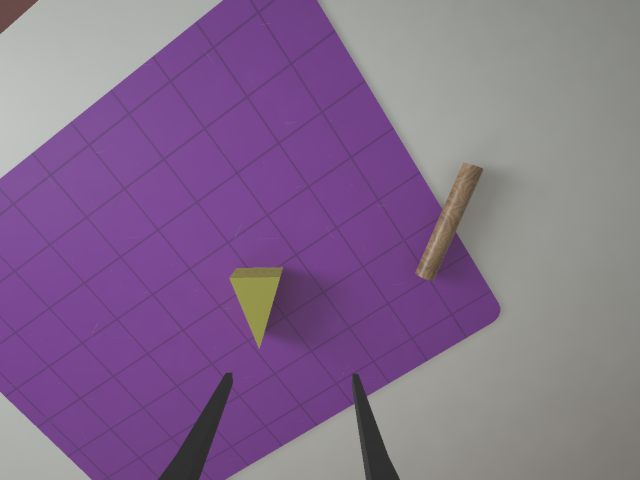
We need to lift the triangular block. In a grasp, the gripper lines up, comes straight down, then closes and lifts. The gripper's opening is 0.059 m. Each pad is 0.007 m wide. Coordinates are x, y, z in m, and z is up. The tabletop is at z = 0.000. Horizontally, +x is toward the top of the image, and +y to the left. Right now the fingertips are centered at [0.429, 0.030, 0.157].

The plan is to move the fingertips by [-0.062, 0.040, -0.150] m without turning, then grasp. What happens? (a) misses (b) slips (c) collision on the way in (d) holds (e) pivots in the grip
d
